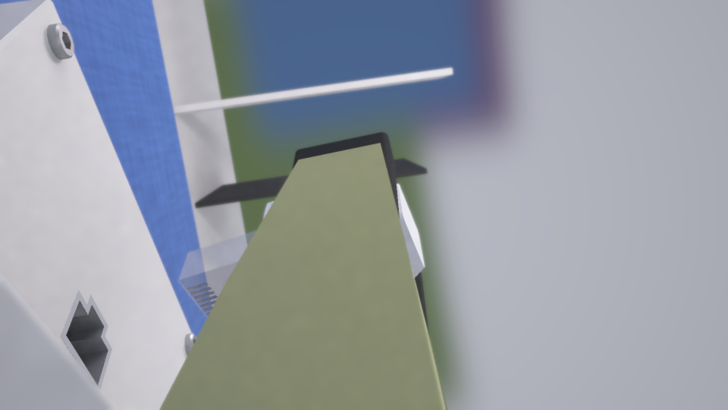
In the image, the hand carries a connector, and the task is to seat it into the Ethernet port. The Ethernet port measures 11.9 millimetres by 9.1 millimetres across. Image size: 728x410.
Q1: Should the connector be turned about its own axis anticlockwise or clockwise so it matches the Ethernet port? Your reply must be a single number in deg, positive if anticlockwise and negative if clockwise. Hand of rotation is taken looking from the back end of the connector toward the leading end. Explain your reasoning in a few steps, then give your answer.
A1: Across its leading end, its midline runs from (182, 266) to (218, 313)
Matched to the Ethernet port, that would run from (181, 267) to (218, 312)
So it's rolled about 2° clockwise
Answer: 2

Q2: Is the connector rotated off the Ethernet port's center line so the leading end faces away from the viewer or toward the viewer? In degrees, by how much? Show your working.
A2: If it were straight, the connector would be seen about 76° from end-on
It's seen about 61° from end-on
Its back end leans 76 - 61 = 15° toward the viewer, so its leading end points away from the viewer
Answer: away, 15°

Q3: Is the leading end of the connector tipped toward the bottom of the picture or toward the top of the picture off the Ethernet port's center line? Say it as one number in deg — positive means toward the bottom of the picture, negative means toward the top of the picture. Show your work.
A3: Leading end at (200, 290)
30 mm back along its center line: (370, 238)
If it were straight, that would be at (379, 262)
The difference has a component of 23.1 px toward the top of the picture
At about 6.18 px/mm, that's 23.1 / 6.18 = 3.7 mm
Its back end leans asin(3.7 / 30) = 7° that way, so its leading end points toward the bottom of the picture
Answer: 7

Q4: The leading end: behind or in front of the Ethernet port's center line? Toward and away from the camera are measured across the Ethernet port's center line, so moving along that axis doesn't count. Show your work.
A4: Leading end at (200, 290), Ethernet port at (88, 343)
Gap along the axis ≈ 16.4 mm
Pushed straight in, it lands at (100, 306)
Its miss has a component of 15.3 px away from the viewer
Scale that way ≈ 2.88 px/mm
Offset = 15.3 / 2.88 = 5.3 mm
Answer: behind

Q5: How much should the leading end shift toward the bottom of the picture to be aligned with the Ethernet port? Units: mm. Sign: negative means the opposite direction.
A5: 5.4

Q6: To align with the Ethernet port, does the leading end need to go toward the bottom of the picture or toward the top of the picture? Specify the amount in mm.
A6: down, 5.4 mm
